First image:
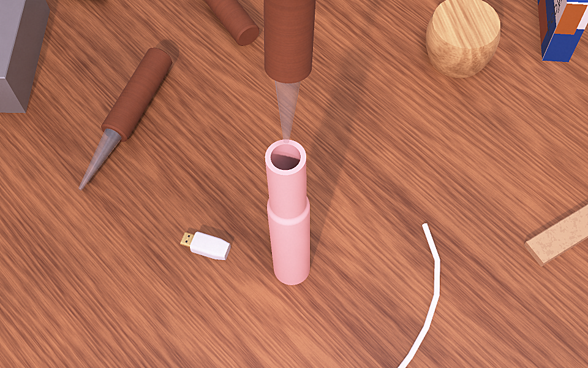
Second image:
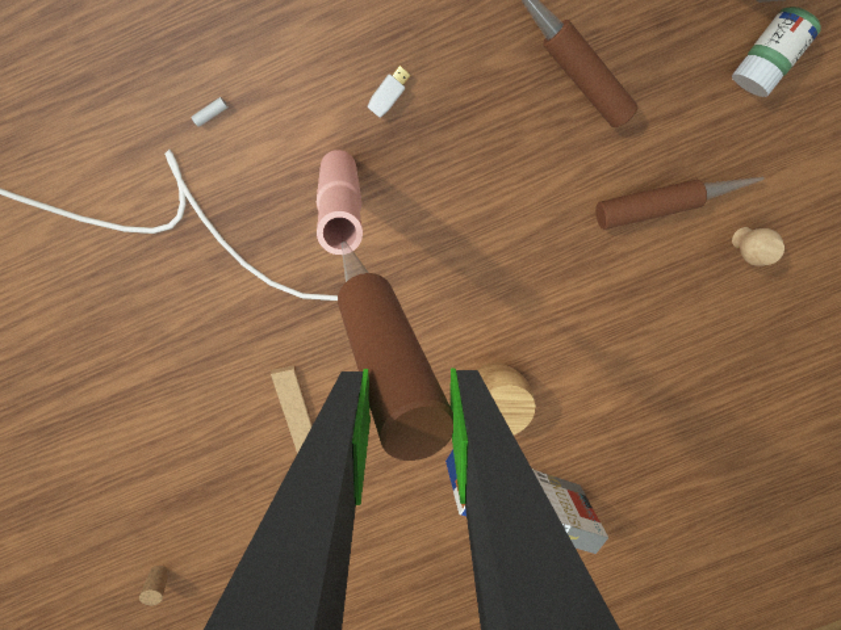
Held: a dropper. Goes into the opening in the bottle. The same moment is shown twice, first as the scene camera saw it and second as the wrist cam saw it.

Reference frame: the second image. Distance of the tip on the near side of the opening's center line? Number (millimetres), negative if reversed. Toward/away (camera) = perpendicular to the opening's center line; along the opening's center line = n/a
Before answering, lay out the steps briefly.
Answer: The second image: tip at [344, 244], opening at [339, 233]
The first image: tip at [286, 141], opening at [285, 157]
Let g be the gap along the axis, d the offset away from the second image's camera, and s the offset to the right in the second image
s ≈ 1.6 mm
In the second image it looks 4.0 mm out along the axis: 0.3 g + 0.95 d - 0.01 s = 4.0
In the first image it looks 6.5 mm out along the axis: 0.5 g + 0.25 d + 0.83 s = 6.5
Solving: g = 9.8 mm, d = 1.1 mm
Final answer: -1.1
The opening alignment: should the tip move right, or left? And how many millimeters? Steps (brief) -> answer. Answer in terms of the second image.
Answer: Tip at [344, 244], opening at [339, 233]
Gap along the axis ≈ 9.7 mm
Pushed straight in, it lands at [343, 236]
Its miss has a component of 4.1 px right
Scale that way ≈ 2.57 px/mm
Offset = 4.1 / 2.57 = 1.6 mm
Final answer: Left, 1.6 mm
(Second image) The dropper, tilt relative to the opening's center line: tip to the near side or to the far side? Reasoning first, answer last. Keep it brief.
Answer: Tip at [344, 244]
50 mm back along its center line: [370, 309]
If it were straight, that would be at [346, 296]
The difference has a component of 14.4 px to the far side
At about 2.99 px/mm, that's 14.4 / 2.99 = 4.8 mm
Its back end leans asin(4.8 / 50) = 6° that way, so its tip points to the near side
Final answer: Near side
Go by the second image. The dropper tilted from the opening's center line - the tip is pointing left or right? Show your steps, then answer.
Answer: Tip at [344, 244]
50 mm back along its center line: [370, 309]
If it were straight, that would be at [346, 296]
The difference has a component of 23.7 px right
At about 3.3 px/mm, that's 23.7 / 3.3 = 7.2 mm
Its back end leans asin(7.2 / 50) = 8° that way, so its tip points left
Final answer: Left
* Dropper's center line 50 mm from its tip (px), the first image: [288, 52]
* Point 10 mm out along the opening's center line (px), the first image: [284, 145]
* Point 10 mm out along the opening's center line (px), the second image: [339, 241]
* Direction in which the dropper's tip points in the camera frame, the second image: [-0.27, -0.50, 0.82]
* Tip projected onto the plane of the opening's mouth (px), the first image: [286, 153]
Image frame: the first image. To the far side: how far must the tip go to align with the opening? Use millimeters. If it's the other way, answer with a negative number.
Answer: -1.9
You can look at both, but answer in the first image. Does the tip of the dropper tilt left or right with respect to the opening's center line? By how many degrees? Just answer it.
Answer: Left, 3°
